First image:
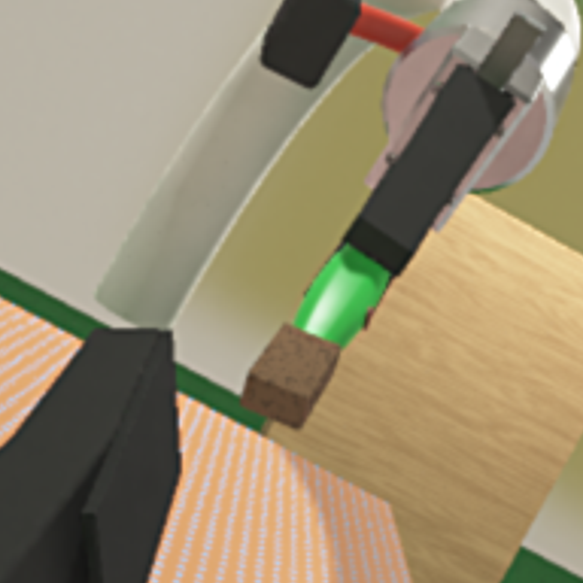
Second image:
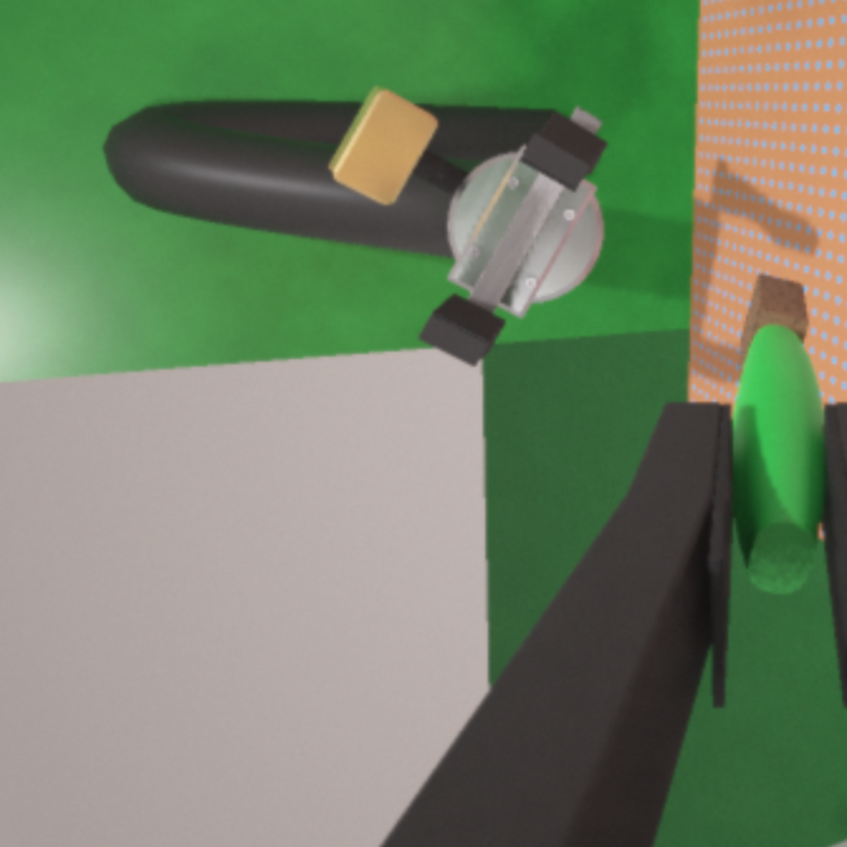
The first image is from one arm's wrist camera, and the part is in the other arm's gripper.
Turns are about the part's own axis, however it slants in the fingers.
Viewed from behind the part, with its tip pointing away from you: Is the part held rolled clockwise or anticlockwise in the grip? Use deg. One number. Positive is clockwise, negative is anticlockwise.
14
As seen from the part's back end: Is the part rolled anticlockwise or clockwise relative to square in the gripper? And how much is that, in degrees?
14° clockwise
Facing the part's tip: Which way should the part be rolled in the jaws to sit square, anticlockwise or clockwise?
clockwise
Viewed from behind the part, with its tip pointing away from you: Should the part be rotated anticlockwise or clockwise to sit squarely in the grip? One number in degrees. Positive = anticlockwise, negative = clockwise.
14
